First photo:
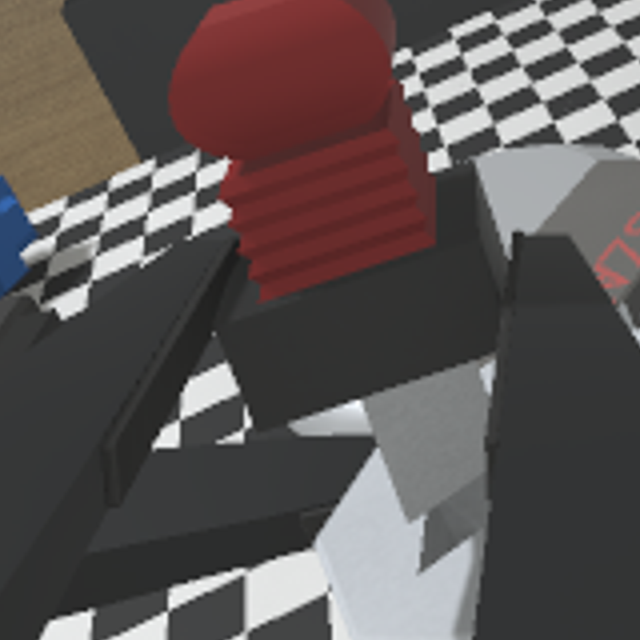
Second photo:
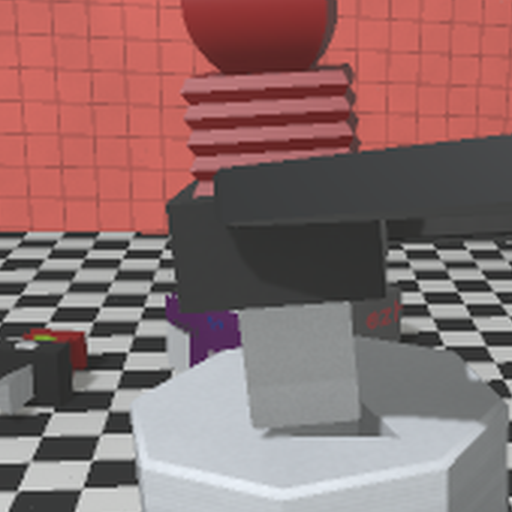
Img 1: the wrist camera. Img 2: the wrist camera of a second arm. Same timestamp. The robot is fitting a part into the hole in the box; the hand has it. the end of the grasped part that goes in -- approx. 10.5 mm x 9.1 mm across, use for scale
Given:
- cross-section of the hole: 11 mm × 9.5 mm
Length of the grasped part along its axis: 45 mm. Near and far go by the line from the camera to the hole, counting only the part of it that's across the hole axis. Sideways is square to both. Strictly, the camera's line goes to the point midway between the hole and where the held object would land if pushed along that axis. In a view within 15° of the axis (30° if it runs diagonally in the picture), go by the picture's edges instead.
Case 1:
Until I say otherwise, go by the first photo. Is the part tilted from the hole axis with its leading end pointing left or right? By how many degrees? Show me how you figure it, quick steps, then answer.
Leading end at (443,478)
30 mm back along its center line: (328,170)
If it were straight, that would be at (306,185)
The difference has a component of 27.2 px right
At about 12.69 px/mm, that's 27.2 / 12.69 = 2.1 mm
Its tail end leans asin(2.1 / 30) = 4° that way, so its leading end points left
=> 4 degrees left
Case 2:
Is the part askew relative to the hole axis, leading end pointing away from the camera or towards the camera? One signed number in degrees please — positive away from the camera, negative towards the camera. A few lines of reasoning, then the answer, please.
If it were straight, the part would be seen about 57° from end-on
It's seen about 59° from end-on
Its tail end leans 59 - 57 = 2° away from the camera, so its leading end points towards the camera
=> -2
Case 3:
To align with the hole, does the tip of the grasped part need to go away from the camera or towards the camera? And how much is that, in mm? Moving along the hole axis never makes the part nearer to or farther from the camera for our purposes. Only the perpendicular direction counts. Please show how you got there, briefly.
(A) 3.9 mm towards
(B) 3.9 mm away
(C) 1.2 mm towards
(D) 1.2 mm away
The first photo: leading end at (443,478), hole at (458,517)
The second photo: leading end at (309,413), hole at (348,423)
Let g be the gap along the axis, d the offset away from the first photo's camera, and s the offset to the right in the first photo
s ≈ 0.2 mm
In the first photo it looks 3.5 mm out along the axis: 0.83 g + 0.57 d = 3.5
In the second photo it looks -3.9 mm across the axis (right is positive): -0.98 d - 0.18 s = -3.9
Solving: g = 1.5 mm, d = 3.9 mm
=> A
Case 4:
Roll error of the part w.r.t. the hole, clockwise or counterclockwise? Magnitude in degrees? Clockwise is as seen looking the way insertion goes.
6 degrees counterclockwise
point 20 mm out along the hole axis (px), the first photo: (367,323)
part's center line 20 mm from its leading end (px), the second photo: (288,218)
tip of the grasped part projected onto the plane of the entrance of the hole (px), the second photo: (309,427)
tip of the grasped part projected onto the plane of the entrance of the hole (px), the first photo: (450,492)
